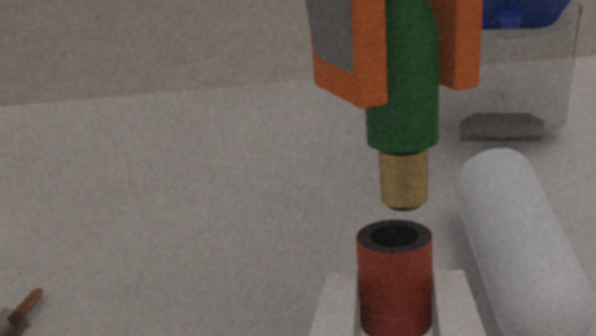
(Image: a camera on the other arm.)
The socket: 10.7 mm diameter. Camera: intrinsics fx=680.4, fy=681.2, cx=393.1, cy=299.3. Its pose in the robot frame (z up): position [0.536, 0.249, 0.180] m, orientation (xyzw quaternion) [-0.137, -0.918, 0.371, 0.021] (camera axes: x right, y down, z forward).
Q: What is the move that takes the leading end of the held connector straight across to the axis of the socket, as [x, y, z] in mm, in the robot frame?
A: [2.6, 0.7, 0.4]
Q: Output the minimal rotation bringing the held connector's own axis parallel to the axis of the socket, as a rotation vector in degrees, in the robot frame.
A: [-2, 0, 0]
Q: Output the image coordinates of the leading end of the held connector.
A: (404, 205)
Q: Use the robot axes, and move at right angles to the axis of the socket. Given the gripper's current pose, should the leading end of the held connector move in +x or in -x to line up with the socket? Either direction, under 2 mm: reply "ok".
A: +x
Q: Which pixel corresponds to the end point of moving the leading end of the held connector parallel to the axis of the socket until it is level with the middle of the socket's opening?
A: (405, 233)
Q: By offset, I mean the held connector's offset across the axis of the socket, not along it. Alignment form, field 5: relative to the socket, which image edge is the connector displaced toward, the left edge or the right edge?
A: Right edge
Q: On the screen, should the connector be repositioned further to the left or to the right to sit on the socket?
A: It should be repositioned further to the left.
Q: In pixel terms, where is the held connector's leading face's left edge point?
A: (388, 205)
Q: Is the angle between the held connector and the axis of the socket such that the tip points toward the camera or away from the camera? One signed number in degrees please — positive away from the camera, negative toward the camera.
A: -2
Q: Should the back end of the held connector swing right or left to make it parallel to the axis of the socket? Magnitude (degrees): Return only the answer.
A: right, 1°
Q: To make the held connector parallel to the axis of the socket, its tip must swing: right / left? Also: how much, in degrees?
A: left, 1°
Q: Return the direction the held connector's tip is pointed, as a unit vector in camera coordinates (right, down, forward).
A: [0.04, 0.86, 0.50]
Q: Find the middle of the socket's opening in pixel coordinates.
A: (394, 236)
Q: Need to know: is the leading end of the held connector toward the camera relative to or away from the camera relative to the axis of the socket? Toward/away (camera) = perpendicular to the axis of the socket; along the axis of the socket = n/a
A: away
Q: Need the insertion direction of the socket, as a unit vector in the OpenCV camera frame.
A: [0.02, 0.84, 0.54]
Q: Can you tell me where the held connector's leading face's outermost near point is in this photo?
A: (405, 211)
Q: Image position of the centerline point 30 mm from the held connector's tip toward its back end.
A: (400, 59)
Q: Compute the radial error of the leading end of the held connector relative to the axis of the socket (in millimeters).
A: 2.8 mm
